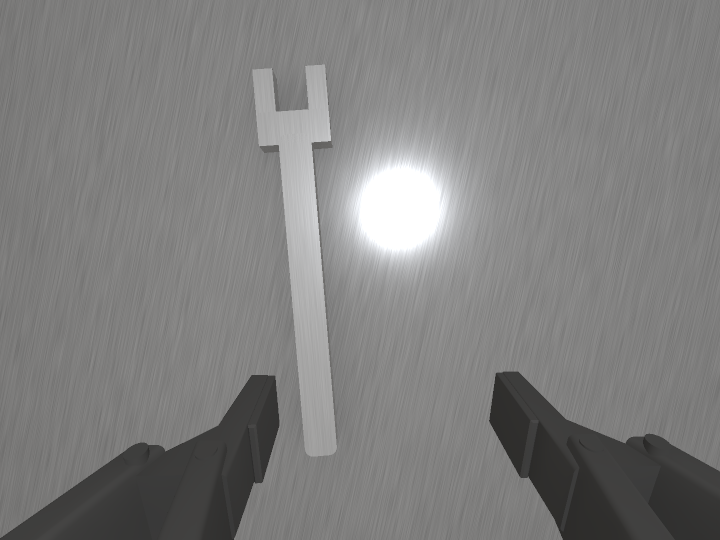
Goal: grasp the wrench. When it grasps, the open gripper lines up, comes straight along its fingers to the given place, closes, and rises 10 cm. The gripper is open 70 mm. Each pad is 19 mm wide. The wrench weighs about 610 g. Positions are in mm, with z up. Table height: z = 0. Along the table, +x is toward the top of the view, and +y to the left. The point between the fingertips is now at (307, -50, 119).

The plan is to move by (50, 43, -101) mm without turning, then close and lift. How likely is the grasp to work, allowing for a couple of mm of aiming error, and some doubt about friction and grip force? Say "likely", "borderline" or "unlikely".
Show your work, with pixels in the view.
Open fingertips: (247, 253) and (357, 253)
Their height above the table: 18 mm
Way in: clear.
Between the pads: nothing. They close 3 mm short of it.
Answer: unlikely

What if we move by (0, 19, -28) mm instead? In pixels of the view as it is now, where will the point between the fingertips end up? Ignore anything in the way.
(333, 369)

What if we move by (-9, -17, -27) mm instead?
(420, 391)

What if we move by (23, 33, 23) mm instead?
(262, 350)

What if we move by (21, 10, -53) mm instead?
(355, 309)
